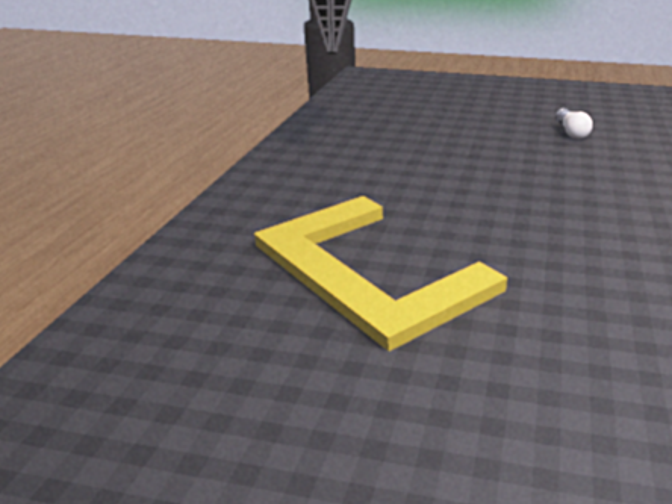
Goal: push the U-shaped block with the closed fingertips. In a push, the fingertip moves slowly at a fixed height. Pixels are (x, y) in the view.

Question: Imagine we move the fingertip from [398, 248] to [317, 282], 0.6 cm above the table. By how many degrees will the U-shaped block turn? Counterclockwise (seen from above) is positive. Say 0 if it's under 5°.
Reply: 0
